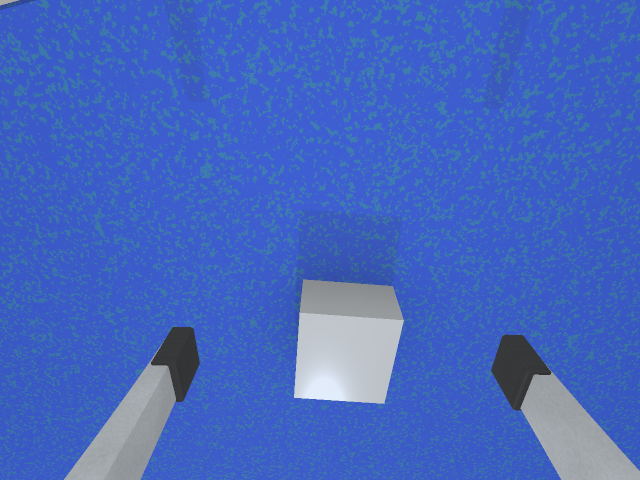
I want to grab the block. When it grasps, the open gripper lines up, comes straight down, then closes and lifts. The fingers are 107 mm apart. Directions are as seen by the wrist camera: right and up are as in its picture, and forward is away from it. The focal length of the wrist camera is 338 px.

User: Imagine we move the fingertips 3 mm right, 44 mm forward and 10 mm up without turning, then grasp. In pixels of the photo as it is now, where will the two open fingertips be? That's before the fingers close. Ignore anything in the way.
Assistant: (235, 298) and (454, 303)

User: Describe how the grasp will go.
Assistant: It's held firmly, and lifts cleanly.
